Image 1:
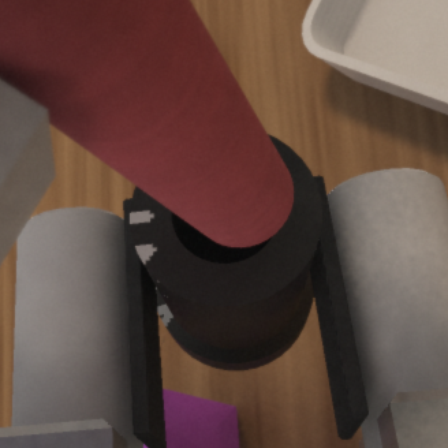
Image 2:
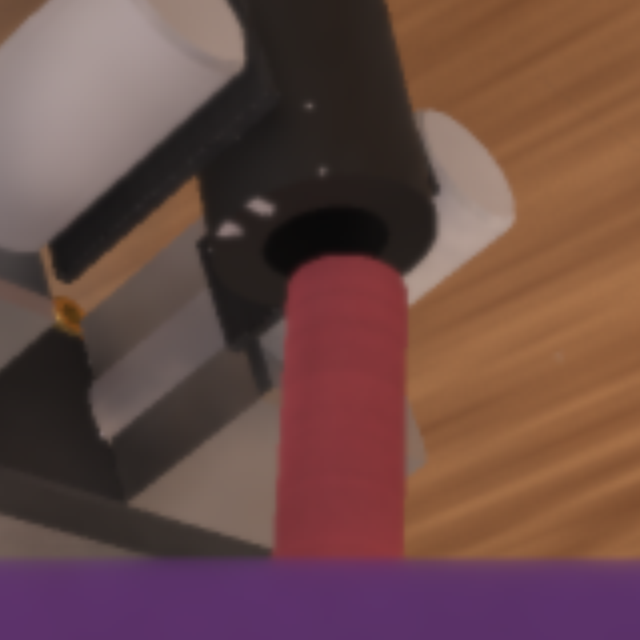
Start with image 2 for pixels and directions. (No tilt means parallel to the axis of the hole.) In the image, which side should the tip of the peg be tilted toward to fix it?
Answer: Left
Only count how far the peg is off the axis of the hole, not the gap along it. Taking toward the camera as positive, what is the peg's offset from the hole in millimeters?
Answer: -1 mm
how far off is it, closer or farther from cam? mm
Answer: farther, 1 mm
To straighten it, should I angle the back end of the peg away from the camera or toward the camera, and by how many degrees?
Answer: Away from the camera, 8 degrees
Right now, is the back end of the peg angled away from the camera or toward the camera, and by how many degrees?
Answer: Toward the camera, 8 degrees
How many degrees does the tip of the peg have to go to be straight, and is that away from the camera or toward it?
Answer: 8°, toward the camera
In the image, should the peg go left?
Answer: Yes
